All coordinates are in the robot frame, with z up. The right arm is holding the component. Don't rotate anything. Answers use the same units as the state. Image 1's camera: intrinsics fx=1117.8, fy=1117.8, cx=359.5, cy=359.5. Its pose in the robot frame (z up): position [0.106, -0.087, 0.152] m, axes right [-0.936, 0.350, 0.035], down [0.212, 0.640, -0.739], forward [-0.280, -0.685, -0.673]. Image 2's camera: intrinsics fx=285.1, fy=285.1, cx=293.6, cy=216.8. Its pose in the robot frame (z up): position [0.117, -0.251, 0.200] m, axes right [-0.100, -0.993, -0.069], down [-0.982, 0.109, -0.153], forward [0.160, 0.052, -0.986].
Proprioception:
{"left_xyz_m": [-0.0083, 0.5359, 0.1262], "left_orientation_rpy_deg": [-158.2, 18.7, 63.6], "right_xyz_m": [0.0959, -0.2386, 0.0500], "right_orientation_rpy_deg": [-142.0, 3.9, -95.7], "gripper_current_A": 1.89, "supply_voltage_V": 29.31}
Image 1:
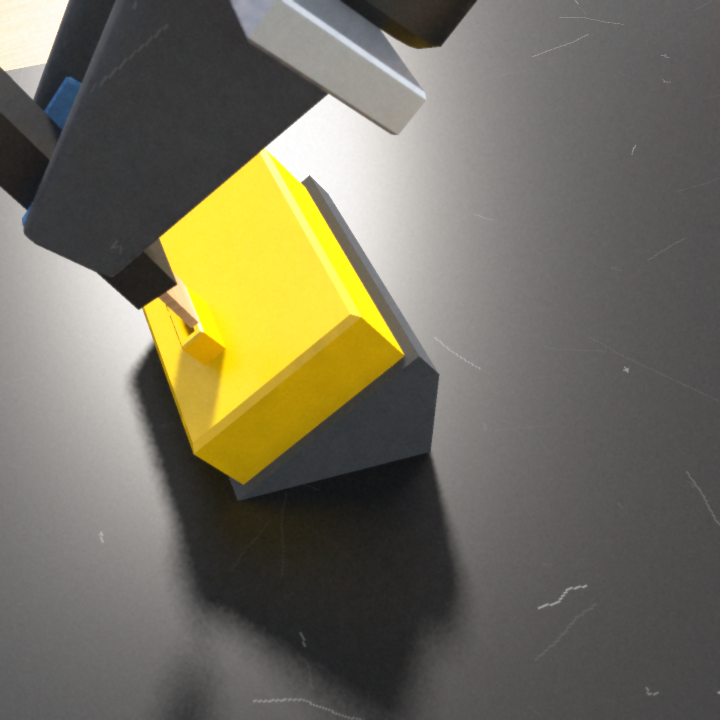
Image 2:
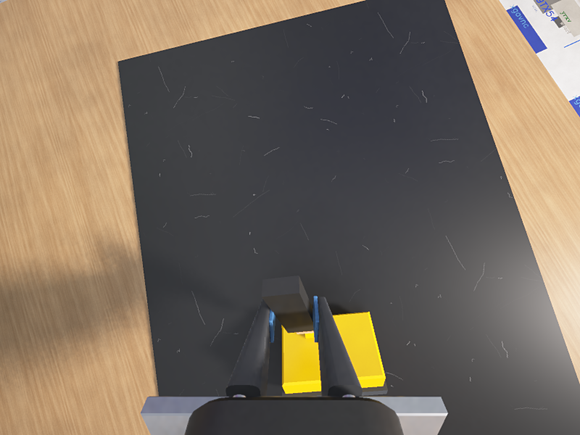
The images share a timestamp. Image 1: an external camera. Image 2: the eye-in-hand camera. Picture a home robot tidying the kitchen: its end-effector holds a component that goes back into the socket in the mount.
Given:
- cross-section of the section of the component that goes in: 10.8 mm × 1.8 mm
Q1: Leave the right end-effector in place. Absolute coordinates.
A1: [0.0959, -0.2386, 0.0500]

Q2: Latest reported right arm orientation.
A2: [-142.0, 3.9, -95.7]

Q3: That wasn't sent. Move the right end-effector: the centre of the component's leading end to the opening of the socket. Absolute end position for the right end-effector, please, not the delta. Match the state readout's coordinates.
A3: [0.0960, -0.2446, 0.0428]
